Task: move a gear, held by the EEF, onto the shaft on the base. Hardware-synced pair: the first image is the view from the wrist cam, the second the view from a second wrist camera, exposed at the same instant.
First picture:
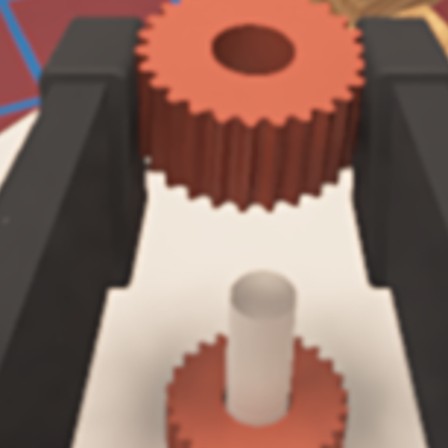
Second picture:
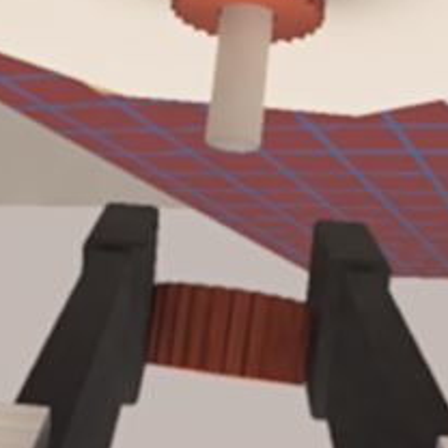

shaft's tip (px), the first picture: (263, 295)
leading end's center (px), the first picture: (246, 136)
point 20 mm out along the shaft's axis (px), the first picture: (270, 171)
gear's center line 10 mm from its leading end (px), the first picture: (252, 62)
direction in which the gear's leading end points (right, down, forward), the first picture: [-0.06, 0.80, 0.59]
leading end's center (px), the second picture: (233, 295)
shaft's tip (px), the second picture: (232, 143)
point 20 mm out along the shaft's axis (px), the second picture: (217, 279)
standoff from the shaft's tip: 21.6 mm
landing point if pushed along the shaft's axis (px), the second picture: (249, 152)
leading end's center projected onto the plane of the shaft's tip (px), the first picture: (241, 270)
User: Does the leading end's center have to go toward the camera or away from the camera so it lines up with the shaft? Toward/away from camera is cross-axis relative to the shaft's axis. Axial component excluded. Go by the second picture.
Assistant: toward
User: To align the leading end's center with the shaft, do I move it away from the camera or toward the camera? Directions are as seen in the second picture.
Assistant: toward
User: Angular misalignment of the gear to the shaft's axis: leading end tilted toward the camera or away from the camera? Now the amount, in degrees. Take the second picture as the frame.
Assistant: toward, 1.4°
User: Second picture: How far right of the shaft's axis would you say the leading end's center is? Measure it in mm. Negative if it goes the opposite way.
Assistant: 2.5
